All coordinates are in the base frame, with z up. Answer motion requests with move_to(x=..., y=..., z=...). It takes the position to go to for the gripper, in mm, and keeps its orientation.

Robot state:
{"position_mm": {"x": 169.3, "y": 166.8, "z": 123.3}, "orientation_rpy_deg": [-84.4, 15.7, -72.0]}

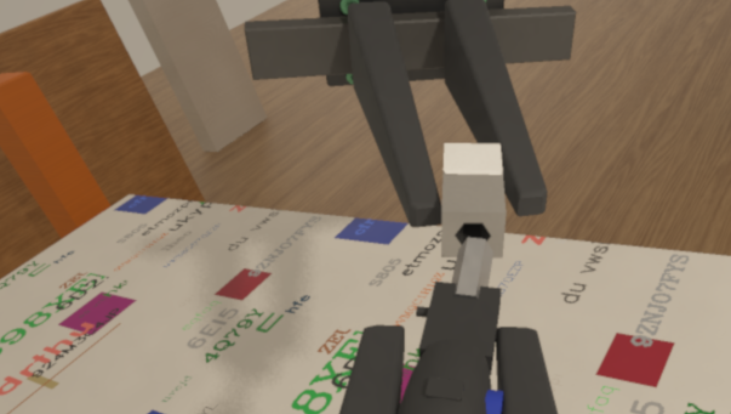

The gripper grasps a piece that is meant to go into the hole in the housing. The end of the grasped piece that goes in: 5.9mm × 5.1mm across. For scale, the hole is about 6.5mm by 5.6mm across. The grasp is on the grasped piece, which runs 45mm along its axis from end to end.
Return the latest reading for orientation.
[-84.4, 15.7, -72.0]
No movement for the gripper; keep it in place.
move_to(x=169.3, y=166.8, z=123.3)
